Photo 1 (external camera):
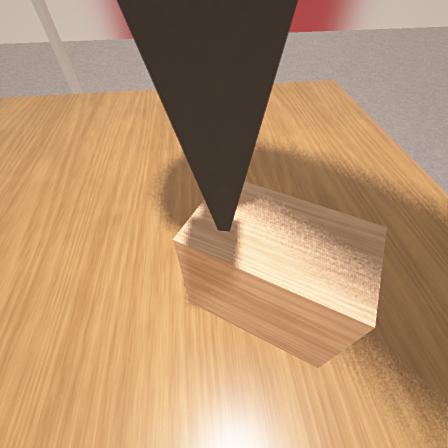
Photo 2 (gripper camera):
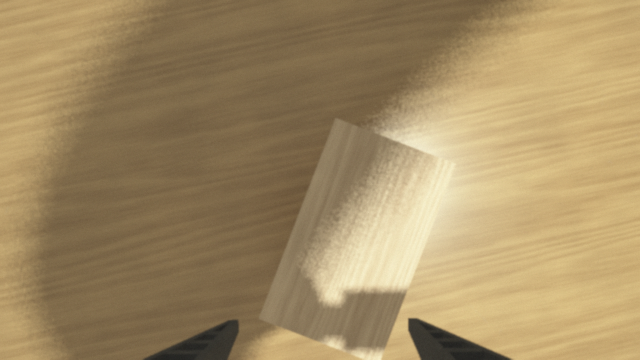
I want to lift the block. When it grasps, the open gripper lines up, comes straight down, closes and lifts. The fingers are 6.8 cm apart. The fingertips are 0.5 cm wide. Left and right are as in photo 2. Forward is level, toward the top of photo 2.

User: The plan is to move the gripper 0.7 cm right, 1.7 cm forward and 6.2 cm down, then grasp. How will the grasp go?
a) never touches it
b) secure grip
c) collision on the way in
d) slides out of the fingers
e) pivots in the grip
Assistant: c
